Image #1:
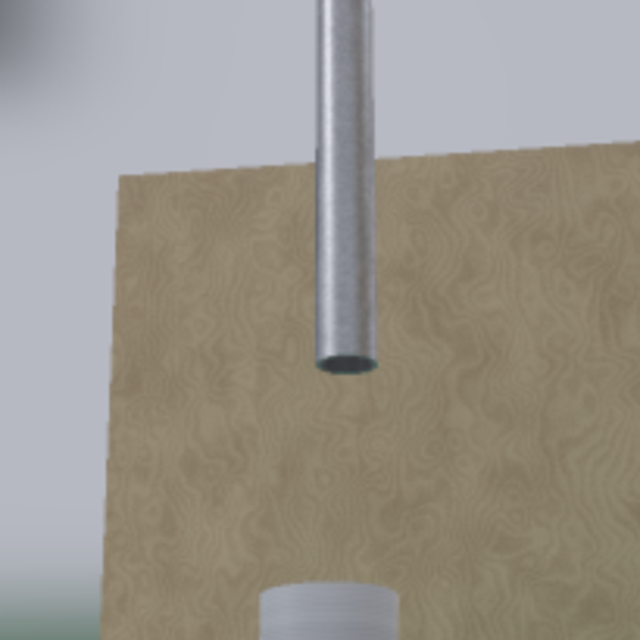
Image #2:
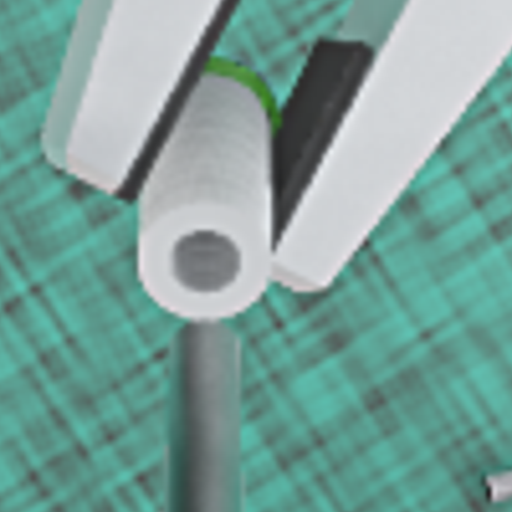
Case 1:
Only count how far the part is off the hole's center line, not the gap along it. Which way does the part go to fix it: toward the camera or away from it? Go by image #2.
Away from the camera, 4.2 mm.

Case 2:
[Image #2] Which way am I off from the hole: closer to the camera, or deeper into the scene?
Closer to the camera.
